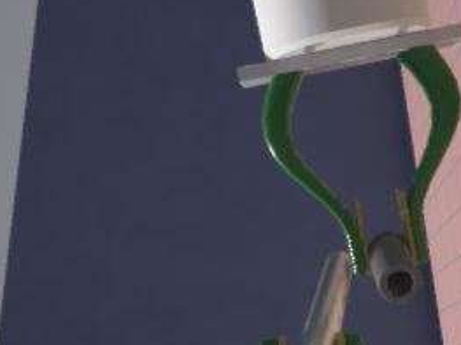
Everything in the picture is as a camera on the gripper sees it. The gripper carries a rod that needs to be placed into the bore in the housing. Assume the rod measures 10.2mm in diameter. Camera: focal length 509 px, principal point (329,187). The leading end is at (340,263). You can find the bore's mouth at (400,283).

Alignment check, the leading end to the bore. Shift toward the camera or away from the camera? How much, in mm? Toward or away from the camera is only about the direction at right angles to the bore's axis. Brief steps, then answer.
Leading end at (340,263), bore at (400,283)
Gap along the axis ≈ 1.2 mm
Pushed straight in, it lands at (339,262)
Its miss has a component of 38.3 px toward the camera
Scale that way ≈ 2.34 px/mm
Offset = 38.3 / 2.34 = 16.4 mm
Answer: 16.4 mm away
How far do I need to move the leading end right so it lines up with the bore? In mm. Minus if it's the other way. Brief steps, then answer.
Leading end at (340,263), bore at (400,283)
Gap along the axis ≈ 1.2 mm
Pushed straight in, it lands at (339,262)
Its miss has a component of 51.4 px left
Scale that way ≈ 2.65 px/mm
Offset = 51.4 / 2.65 = 19.4 mm
Answer: 19.4
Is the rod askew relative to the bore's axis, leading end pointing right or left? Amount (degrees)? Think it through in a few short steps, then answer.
Leading end at (340,263)
30 mm back along its center line: (328,307)
If it were straight, that would be at (348,308)
The difference has a component of 19.6 px left
At about 3.18 px/mm, that's 19.6 / 3.18 = 6.2 mm
Its tail end leans asin(6.2 / 30) = 12° that way, so its leading end points right
Answer: 12° right
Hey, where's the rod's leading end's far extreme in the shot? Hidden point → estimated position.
(343,275)
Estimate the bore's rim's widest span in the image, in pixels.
28
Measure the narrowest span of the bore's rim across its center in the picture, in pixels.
24
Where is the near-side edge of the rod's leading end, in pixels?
(336,251)
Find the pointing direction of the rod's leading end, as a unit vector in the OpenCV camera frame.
[0.14, -0.32, 0.94]
